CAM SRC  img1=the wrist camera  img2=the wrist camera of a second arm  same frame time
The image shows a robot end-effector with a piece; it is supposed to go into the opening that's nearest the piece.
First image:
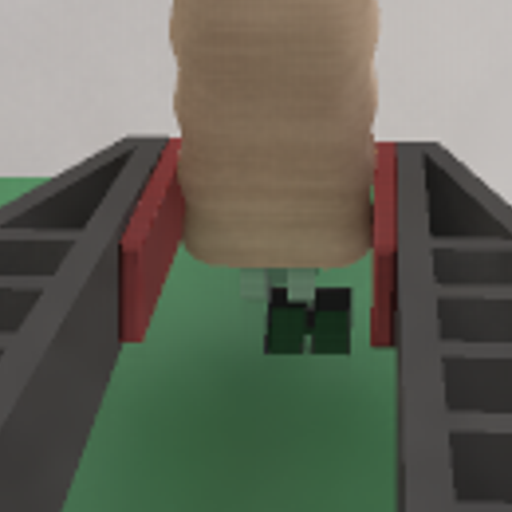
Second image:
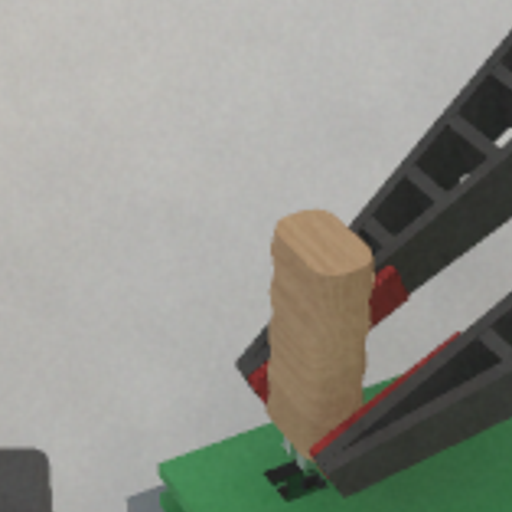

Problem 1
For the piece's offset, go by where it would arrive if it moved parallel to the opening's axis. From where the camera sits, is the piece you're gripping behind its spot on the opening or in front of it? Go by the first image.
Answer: In front

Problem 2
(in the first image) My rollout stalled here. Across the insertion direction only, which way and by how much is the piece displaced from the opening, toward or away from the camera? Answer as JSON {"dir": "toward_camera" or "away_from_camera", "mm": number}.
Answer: {"dir": "toward_camera", "mm": 0.8}

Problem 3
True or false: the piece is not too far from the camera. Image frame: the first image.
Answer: True

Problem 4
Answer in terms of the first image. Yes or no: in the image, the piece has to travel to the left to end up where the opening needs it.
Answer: No

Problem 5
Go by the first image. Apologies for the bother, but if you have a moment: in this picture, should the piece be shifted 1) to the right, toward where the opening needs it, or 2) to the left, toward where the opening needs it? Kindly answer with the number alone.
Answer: 1

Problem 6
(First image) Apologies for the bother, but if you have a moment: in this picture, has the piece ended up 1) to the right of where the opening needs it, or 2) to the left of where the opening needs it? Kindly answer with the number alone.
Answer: 2
